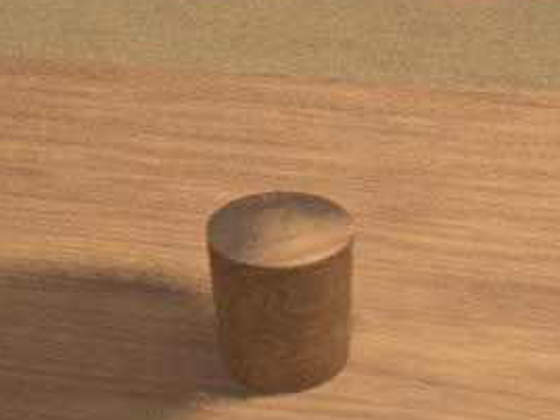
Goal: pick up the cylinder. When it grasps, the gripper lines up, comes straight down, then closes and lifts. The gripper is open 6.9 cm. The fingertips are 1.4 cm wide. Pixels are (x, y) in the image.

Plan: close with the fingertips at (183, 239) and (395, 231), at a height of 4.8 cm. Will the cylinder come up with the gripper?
Yes
